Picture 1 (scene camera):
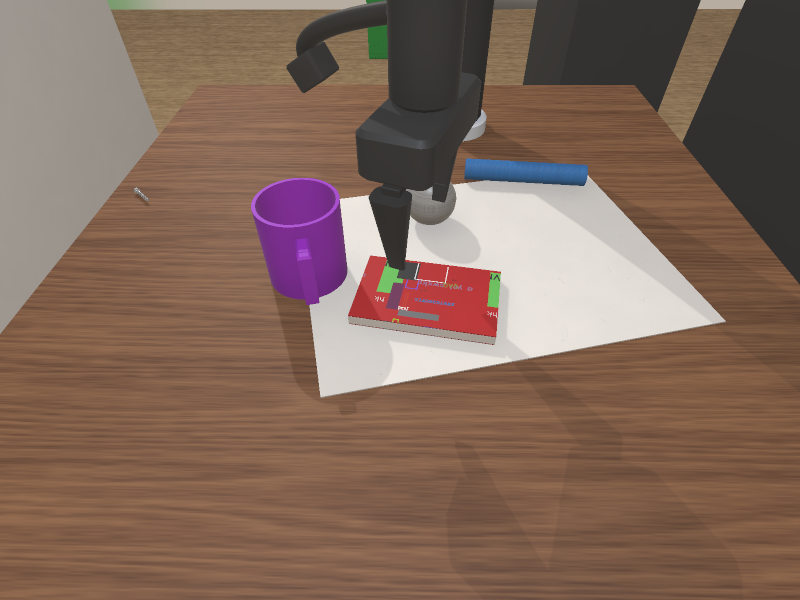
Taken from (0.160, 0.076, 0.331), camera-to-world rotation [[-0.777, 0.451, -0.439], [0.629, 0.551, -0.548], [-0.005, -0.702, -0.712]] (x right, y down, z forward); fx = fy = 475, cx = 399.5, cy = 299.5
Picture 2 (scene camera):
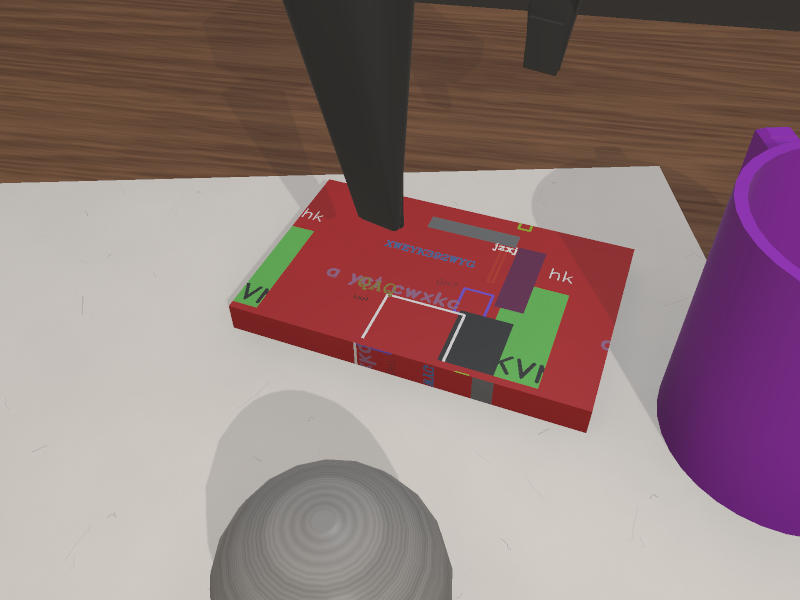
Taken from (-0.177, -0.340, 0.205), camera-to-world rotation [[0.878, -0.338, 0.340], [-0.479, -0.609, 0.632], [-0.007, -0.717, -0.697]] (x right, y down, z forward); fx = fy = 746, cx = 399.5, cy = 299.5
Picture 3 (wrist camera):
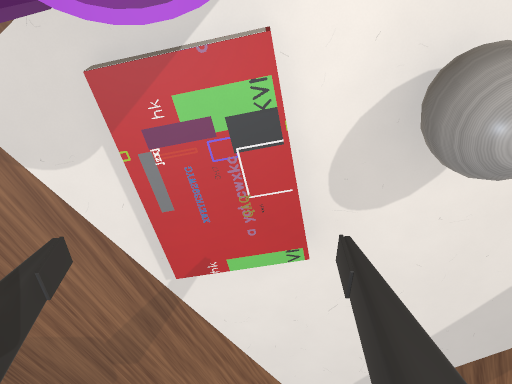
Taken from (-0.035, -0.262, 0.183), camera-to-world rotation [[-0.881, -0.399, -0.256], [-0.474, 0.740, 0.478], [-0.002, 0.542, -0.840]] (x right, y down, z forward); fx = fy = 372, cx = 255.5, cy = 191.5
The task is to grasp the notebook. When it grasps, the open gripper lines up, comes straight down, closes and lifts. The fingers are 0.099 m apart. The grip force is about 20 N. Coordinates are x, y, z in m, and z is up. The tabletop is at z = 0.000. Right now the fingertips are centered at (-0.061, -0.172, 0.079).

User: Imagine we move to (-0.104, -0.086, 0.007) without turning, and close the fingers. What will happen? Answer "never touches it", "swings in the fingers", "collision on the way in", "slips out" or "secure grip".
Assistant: never touches it

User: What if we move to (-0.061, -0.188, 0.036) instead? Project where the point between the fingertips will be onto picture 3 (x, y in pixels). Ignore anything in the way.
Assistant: (228, 159)

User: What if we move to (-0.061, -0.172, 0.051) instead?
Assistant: (210, 205)

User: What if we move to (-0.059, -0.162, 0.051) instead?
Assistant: (197, 220)

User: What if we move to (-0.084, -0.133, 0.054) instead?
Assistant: (220, 285)

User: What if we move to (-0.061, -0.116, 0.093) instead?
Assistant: (142, 362)

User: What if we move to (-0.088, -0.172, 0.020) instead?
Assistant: (264, 191)

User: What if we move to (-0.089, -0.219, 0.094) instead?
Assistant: (347, 210)
